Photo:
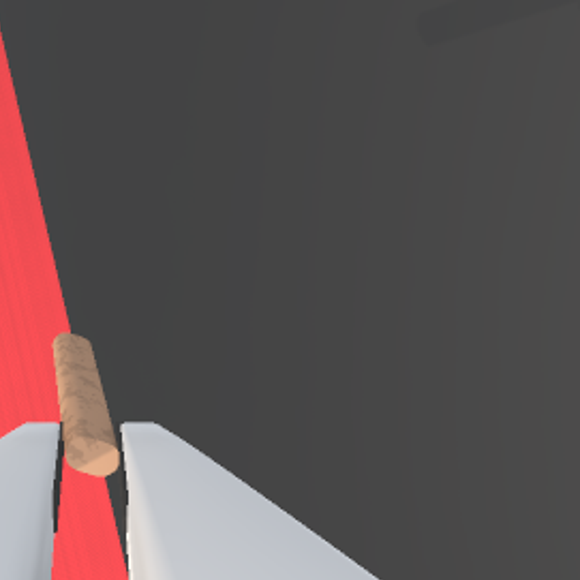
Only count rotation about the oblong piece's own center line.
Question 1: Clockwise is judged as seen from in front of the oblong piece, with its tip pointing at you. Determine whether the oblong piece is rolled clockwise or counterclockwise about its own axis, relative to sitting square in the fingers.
counterclockwise

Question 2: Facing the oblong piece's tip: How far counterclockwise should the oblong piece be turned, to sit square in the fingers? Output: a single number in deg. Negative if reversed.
-20

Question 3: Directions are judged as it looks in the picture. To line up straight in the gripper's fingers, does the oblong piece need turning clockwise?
no

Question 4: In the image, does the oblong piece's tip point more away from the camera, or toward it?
away

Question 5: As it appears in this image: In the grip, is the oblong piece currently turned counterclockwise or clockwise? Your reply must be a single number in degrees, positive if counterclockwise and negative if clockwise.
-20
